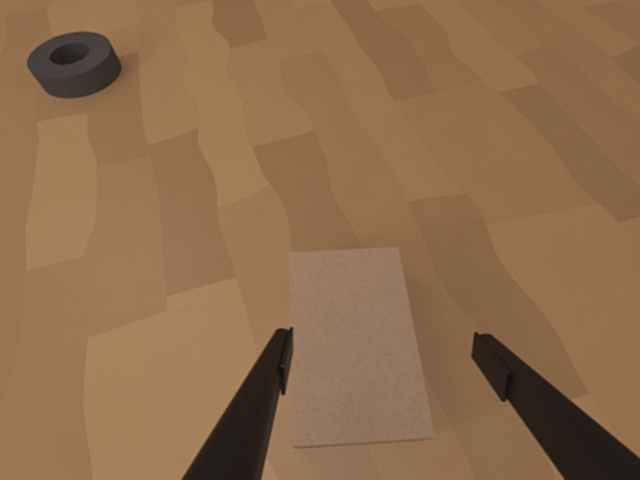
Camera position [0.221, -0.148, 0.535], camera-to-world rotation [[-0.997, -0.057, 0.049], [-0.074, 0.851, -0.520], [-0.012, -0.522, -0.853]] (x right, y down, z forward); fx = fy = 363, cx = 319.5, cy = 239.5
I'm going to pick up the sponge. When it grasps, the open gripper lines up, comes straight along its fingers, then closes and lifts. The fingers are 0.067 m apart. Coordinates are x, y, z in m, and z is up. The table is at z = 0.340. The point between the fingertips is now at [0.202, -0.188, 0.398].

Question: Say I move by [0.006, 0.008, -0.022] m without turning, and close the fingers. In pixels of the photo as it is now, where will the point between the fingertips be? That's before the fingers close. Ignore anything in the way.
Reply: [360, 375]

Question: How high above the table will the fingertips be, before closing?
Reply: 0.036 m

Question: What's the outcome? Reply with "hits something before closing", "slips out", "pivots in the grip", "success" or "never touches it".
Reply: never touches it

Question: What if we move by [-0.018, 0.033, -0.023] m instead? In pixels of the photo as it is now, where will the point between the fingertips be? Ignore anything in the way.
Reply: [423, 448]

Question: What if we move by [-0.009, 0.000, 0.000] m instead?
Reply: [407, 343]
